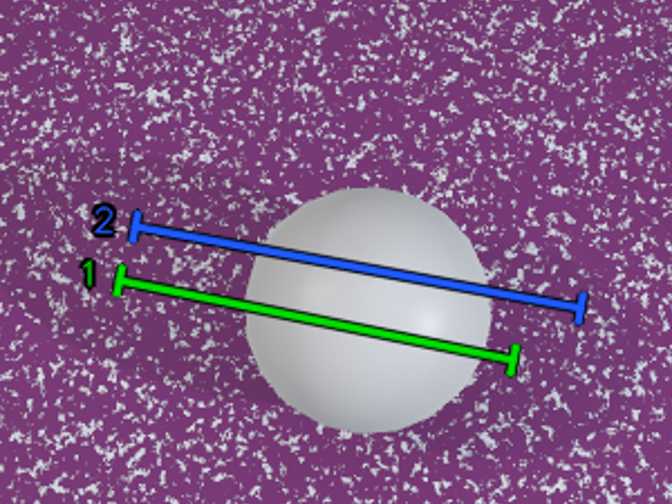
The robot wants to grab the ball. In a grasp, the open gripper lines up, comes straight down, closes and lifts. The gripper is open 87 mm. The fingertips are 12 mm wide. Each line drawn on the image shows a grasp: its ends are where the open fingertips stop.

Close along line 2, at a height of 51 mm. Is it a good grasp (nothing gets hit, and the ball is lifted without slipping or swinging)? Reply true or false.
false
